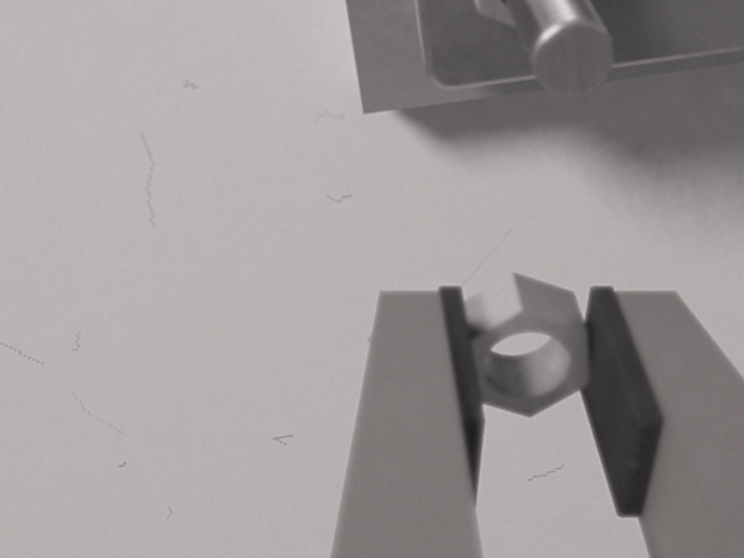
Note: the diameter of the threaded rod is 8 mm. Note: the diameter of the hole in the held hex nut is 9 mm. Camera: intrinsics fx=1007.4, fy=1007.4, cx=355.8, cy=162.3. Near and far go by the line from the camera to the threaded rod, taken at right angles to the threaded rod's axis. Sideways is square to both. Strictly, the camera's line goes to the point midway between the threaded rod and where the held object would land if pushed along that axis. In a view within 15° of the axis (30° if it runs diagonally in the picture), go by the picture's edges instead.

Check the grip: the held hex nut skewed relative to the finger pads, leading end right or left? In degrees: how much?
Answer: 0 degrees
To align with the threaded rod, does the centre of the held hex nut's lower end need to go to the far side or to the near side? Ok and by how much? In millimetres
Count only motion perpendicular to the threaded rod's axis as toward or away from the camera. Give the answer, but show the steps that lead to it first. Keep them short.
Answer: Leading end at x=516, y=324, threaded rod at x=573, y=59
Gap along the axis ≈ 0.2 mm
Pushed straight on, it lands at x=515, y=323
Its miss has a component of 232.7 px to the far side
Scale that way ≈ 8.12 px/mm
Offset = 232.7 / 8.12 = 28.7 mm
So: 28.7 mm to the near side
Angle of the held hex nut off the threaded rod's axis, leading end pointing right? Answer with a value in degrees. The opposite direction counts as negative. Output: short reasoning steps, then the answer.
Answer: Leading end at x=516, y=324
10 mm back along its center line: x=531, y=387
If it were straight, that would be at x=531, y=387
The difference has a component of 0.0 px right
At about 9.89 px/mm, that's 0.0 / 9.89 = 0.0 mm
Its rear end leans asin(0.0 / 10) = 0° that way
So: 0
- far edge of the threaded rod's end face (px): x=583, y=93
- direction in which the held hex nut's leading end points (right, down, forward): [-0.02, -0.50, 0.86]
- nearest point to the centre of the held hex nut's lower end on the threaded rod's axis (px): x=574, y=60
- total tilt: 0 degrees
